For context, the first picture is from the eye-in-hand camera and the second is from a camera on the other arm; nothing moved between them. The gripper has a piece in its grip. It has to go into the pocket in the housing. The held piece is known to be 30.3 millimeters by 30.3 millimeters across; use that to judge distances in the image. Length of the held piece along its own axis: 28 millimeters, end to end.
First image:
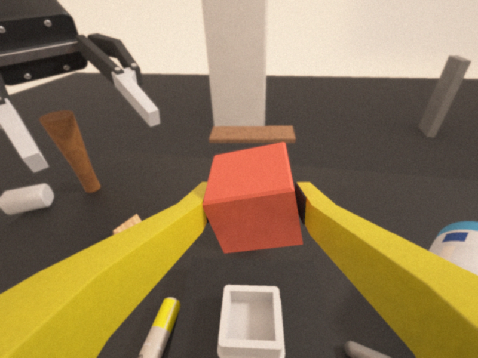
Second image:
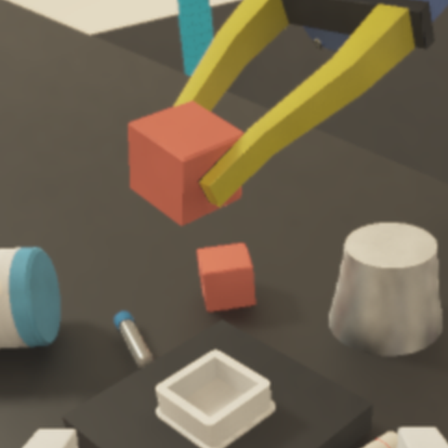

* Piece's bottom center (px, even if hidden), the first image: (262, 221)
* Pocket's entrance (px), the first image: (251, 313)
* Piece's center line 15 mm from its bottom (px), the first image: (254, 195)
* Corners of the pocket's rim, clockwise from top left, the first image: (229, 290), (273, 292), (276, 341), (225, 338)
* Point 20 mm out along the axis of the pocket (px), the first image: (250, 298)
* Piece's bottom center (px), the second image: (185, 195)
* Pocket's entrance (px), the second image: (212, 385)
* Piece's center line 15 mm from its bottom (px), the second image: (187, 160)
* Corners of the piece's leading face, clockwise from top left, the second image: (133, 190), (189, 166), (237, 199), (181, 226)
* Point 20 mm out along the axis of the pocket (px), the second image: (208, 351)
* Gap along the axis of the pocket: 92.5 mm
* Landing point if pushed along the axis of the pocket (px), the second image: (210, 377)
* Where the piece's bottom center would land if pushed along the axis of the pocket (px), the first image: (259, 319)

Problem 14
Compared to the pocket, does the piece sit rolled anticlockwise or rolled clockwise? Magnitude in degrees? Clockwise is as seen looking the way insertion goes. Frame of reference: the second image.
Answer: 0 degrees

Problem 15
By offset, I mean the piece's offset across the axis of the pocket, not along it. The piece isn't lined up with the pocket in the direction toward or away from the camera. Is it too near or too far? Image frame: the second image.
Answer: Too far

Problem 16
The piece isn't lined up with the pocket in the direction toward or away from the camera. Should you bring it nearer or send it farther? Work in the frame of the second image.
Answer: Nearer

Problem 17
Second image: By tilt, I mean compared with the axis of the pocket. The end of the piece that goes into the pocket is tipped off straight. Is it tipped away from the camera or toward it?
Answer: away

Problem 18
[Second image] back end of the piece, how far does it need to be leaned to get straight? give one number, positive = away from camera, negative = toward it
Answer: +9°
